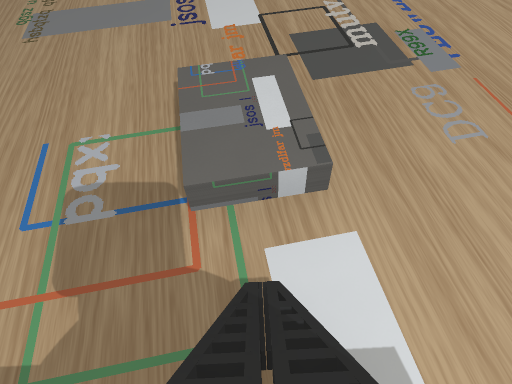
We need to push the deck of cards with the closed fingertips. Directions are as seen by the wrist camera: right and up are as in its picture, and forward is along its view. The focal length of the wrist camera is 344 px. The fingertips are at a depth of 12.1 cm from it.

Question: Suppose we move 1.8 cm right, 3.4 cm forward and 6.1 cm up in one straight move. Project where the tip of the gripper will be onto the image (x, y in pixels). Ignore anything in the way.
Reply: [300, 132]

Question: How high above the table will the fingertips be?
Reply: 1.8 cm

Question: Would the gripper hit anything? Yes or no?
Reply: Yes
